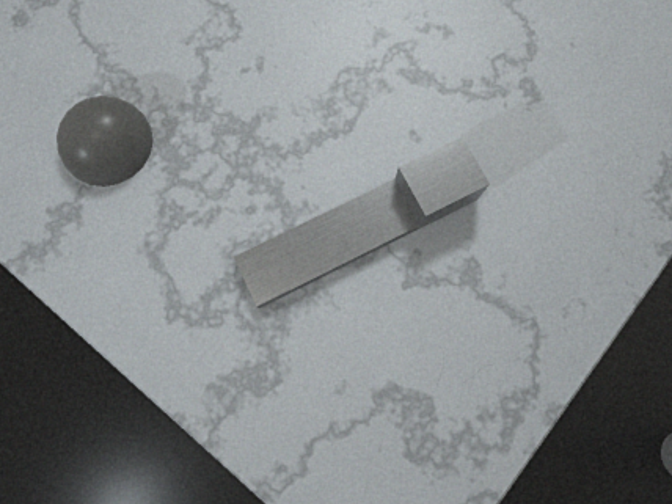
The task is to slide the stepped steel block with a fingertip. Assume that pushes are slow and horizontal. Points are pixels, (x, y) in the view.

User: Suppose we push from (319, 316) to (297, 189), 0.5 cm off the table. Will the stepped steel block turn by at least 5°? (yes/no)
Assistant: yes
